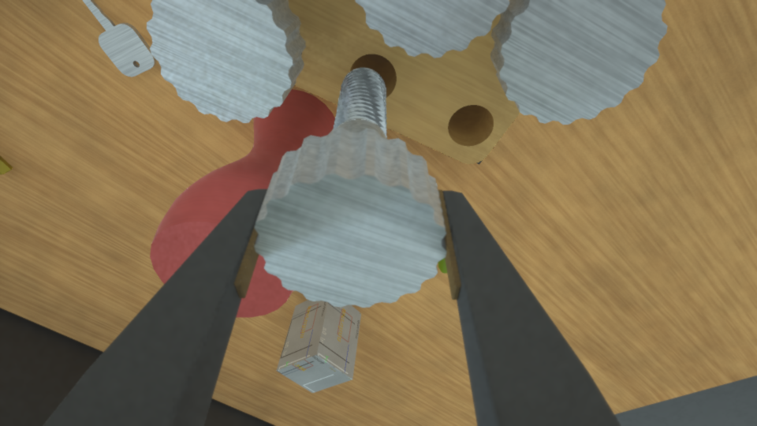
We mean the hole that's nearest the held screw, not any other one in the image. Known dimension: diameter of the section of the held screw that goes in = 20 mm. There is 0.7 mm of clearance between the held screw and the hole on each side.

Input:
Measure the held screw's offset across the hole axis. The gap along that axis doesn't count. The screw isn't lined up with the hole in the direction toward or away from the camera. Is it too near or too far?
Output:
Too far
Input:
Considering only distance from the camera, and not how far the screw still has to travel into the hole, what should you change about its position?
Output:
Move it closer to the camera
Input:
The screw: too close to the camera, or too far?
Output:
Too far
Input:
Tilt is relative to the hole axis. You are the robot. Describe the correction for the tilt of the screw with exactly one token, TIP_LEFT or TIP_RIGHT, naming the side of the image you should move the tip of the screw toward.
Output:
TIP_RIGHT
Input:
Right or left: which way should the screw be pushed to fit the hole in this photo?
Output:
It should be pushed to the right.
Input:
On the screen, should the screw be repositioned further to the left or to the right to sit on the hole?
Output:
It should be repositioned further to the right.
